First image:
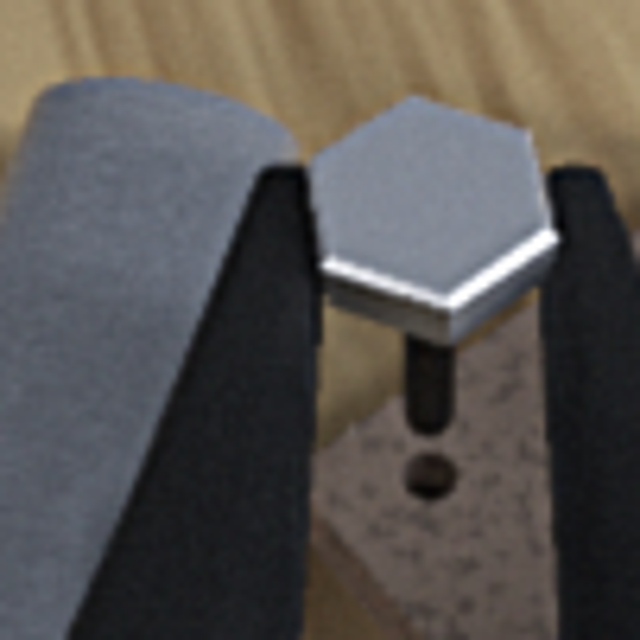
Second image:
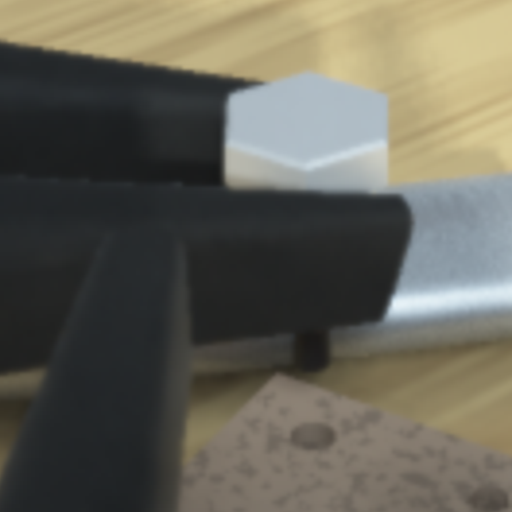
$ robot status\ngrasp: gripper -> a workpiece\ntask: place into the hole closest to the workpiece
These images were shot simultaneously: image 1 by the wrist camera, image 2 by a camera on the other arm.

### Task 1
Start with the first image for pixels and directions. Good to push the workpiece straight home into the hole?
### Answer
Yes. It's lined up and straight, so push it straight in.
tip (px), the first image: [429, 414]
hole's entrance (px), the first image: [429, 475]
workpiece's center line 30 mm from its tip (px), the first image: [429, 210]
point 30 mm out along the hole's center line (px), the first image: [429, 292]
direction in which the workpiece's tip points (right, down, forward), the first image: [-0.02, 0.56, 0.83]
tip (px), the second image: [312, 360]
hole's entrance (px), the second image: [313, 436]
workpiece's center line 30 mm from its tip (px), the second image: [307, 133]
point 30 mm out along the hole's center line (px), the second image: [309, 219]
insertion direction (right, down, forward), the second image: [-0.02, 0.80, 0.60]
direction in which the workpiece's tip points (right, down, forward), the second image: [-0.02, 0.80, 0.60]
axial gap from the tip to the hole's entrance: 10.9 mm
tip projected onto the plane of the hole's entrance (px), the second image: [313, 436]
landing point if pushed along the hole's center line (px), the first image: [429, 475]
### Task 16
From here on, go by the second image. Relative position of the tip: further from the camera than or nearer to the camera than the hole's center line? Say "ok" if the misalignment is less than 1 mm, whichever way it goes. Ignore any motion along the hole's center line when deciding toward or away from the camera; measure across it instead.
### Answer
ok
